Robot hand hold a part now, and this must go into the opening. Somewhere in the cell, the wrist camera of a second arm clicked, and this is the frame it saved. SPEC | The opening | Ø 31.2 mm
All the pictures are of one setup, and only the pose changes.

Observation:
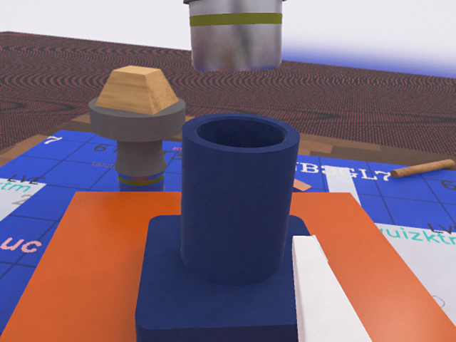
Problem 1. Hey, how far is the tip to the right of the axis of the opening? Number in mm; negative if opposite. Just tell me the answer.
-2.9
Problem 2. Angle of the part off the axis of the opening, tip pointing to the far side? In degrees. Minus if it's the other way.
-6
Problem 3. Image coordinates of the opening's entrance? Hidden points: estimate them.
[240, 130]

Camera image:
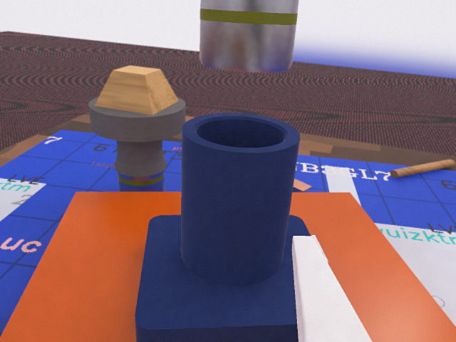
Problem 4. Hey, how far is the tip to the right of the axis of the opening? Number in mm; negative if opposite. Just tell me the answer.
-0.1
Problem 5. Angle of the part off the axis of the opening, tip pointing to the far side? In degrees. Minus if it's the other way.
-2
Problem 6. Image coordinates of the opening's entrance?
[240, 130]

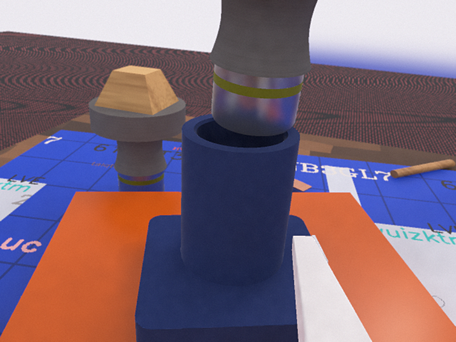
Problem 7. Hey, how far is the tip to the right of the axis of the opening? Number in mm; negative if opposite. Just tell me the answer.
3.9
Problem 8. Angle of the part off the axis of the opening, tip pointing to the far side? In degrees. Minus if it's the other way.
6
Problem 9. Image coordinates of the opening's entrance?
[240, 130]

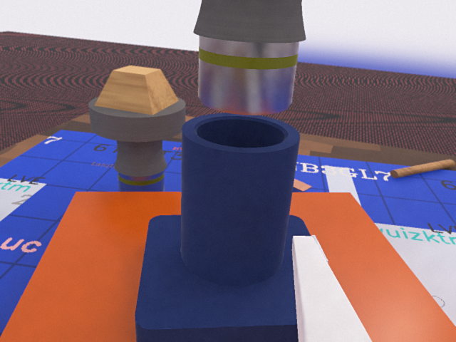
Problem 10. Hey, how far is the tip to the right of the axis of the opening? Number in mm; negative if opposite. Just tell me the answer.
0.5
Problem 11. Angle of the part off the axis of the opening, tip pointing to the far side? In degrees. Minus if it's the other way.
1
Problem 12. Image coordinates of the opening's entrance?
[240, 130]

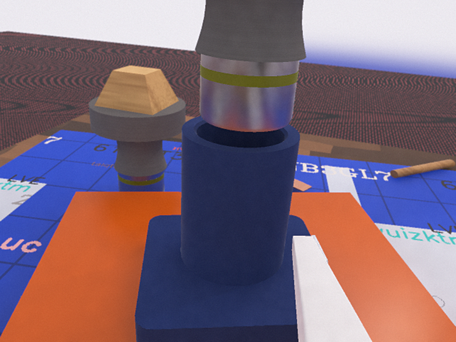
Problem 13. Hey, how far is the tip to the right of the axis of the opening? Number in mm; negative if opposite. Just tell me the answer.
1.2
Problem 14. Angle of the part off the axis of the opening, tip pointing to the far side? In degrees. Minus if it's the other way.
0
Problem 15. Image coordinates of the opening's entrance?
[240, 130]

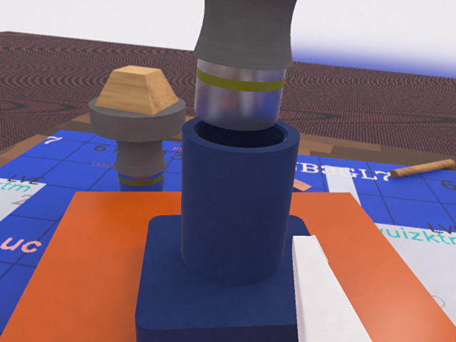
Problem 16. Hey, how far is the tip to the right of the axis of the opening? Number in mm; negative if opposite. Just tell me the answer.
-2.1
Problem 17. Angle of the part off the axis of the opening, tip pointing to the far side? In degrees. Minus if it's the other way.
2
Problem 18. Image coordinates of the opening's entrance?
[240, 130]

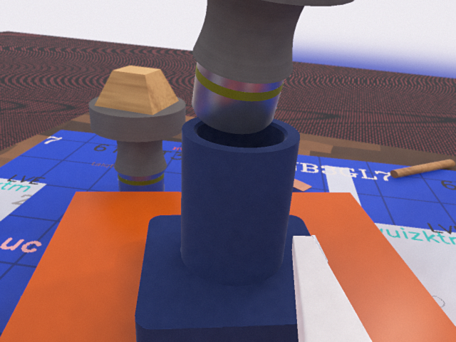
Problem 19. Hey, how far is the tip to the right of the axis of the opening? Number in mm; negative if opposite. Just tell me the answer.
-3.5
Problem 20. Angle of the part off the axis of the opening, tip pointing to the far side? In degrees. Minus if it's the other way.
15
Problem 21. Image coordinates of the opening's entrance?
[240, 130]

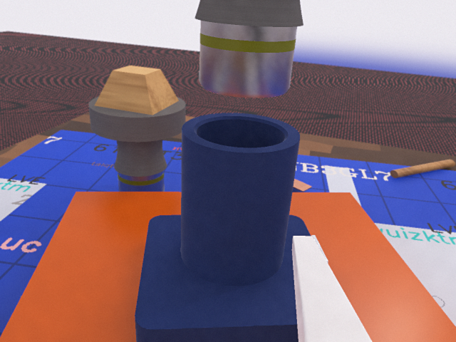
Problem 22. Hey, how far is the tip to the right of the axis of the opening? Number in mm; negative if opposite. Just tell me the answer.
0.0
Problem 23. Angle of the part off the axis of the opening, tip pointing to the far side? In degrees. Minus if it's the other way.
0
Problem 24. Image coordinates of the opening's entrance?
[240, 130]
